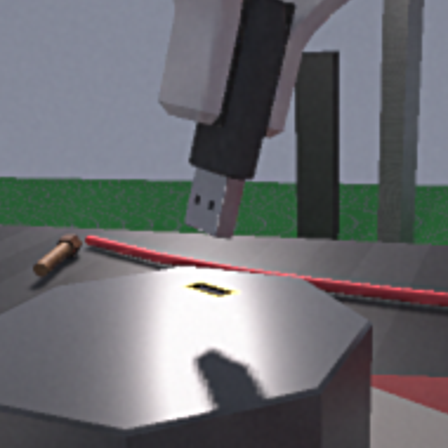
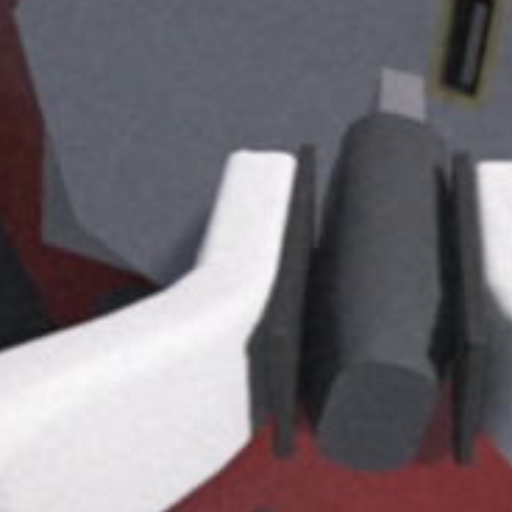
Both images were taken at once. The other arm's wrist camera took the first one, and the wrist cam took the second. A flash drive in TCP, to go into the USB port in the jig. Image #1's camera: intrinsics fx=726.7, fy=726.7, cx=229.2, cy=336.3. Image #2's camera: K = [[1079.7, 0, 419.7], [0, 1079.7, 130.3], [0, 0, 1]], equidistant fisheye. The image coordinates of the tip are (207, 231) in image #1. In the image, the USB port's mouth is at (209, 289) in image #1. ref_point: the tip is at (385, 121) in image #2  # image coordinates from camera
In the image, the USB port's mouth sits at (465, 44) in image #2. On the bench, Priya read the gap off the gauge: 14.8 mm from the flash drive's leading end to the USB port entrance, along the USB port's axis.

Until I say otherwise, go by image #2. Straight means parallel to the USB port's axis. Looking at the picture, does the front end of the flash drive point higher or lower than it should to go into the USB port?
higher
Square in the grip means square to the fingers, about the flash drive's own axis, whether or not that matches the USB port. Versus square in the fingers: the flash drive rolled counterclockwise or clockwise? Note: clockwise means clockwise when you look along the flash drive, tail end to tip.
clockwise
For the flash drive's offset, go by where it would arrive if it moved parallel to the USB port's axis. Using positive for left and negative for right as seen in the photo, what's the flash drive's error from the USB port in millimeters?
+5.3 mm
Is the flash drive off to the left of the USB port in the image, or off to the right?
It's off to the left.
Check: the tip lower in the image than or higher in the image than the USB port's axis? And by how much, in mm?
lower, 4.9 mm
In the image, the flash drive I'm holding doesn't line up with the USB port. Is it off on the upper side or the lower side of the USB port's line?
lower
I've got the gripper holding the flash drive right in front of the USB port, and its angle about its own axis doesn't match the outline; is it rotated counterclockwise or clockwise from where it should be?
It's rotated 9° clockwise from where it should be.
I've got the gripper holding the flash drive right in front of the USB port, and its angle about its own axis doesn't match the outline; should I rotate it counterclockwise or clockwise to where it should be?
Rotate it 9° counterclockwise.
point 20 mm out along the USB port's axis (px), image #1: (203, 199)
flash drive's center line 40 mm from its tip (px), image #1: (252, 25)
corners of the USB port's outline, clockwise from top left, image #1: (183, 286), (199, 281), (237, 292), (220, 298)
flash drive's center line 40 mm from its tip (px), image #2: (376, 373)
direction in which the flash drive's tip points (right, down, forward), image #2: [-0.01, -0.47, 0.88]
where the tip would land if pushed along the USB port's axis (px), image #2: (420, 82)
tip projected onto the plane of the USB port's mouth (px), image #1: (212, 300)
